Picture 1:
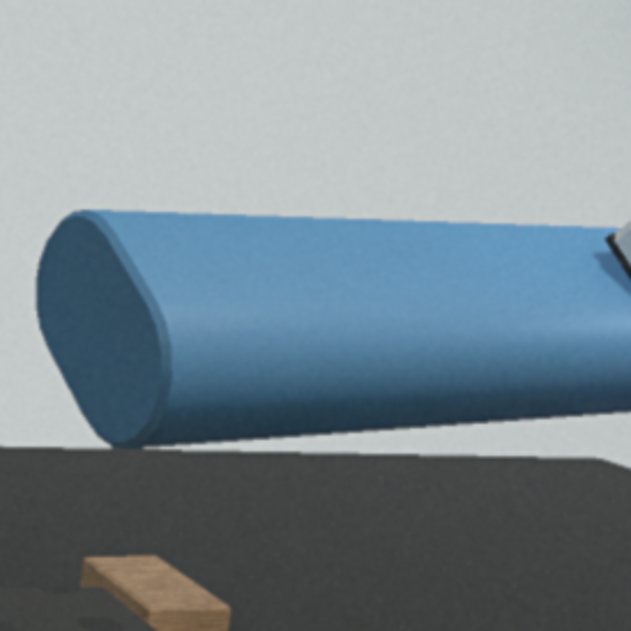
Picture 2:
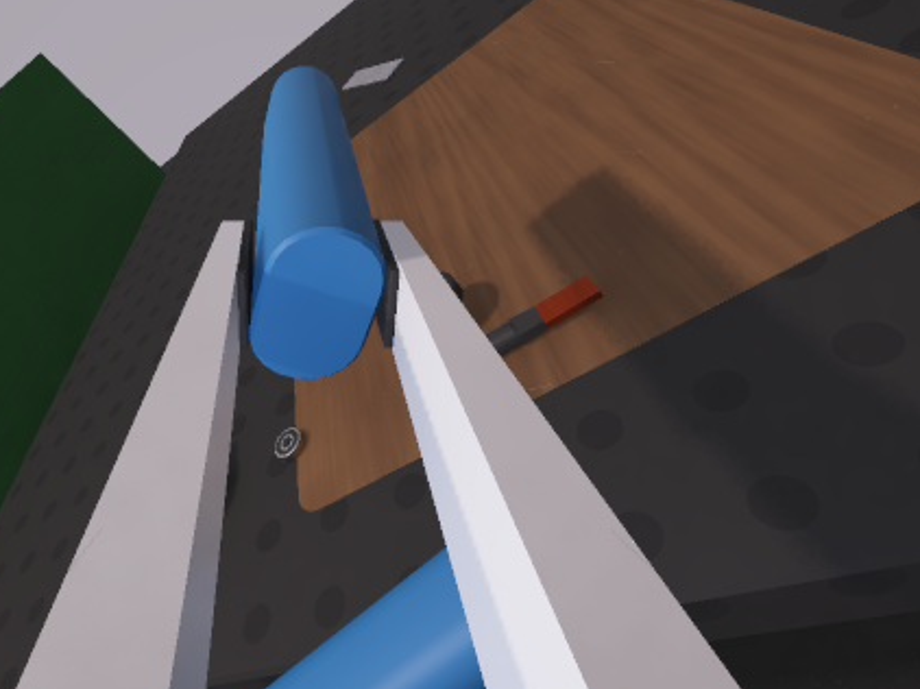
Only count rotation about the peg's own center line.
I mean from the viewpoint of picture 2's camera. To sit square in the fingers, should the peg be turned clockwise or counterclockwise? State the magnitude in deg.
13° counterclockwise
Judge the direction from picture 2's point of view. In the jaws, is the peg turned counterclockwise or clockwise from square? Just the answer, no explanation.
clockwise
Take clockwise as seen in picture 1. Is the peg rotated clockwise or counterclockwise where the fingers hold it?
counterclockwise
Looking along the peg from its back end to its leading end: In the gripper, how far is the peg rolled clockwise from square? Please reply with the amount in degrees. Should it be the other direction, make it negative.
13
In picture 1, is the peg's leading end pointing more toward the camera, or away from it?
toward
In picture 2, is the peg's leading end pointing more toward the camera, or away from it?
away
